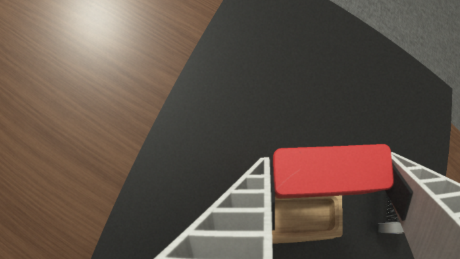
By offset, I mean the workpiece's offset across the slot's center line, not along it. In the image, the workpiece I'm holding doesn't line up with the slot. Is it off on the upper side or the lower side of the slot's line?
upper
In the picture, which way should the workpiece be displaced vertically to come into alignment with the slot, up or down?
Down
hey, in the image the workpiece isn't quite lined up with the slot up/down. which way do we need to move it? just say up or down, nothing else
down
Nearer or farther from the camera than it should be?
farther
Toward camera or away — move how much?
1.5 mm toward the camera.
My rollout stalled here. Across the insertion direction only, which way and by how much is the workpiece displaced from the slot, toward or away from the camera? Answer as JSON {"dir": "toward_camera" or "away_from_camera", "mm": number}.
{"dir": "away_from_camera", "mm": 1.5}
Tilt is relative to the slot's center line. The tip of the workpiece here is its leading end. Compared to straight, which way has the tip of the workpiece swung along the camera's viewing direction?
Away from the camera
